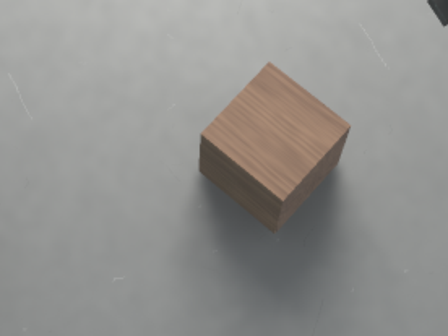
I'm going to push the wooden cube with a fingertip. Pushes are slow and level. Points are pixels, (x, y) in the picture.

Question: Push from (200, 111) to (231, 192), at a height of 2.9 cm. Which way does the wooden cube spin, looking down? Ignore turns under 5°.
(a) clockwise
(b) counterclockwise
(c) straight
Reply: b
